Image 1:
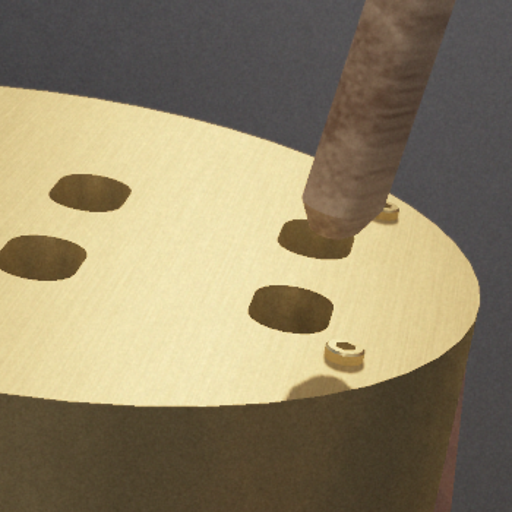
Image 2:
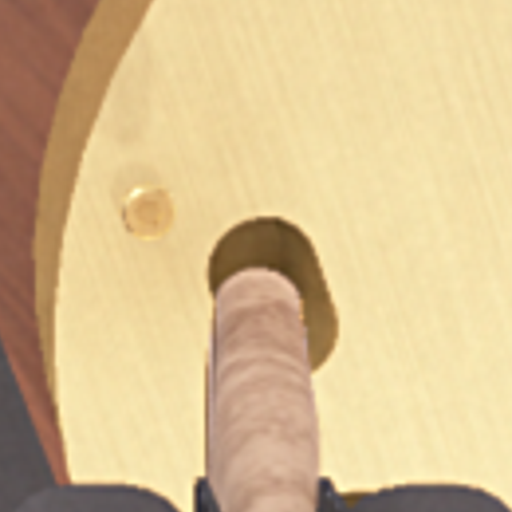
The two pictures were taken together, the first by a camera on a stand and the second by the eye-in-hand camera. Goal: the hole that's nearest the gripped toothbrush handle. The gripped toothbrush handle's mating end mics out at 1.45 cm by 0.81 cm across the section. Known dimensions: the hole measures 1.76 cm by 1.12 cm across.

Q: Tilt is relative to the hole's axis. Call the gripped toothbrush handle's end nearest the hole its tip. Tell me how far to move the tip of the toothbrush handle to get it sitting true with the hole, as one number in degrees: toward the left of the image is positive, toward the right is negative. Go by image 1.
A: -7°
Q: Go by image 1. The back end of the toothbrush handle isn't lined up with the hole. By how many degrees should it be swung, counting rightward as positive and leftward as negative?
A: -7°
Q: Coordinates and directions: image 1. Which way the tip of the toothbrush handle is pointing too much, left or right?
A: It points too much to the left.
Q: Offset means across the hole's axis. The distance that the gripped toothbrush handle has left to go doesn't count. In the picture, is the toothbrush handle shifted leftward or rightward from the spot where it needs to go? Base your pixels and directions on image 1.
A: It's shifted rightward.
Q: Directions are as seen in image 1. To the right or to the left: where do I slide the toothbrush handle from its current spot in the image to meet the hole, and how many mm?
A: To the left, 4 mm
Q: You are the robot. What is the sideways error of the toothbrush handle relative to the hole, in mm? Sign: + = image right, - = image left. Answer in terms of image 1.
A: +4 mm
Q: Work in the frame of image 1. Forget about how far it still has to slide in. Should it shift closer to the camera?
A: No
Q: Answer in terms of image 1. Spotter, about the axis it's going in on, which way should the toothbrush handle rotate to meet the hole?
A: Counterclockwise
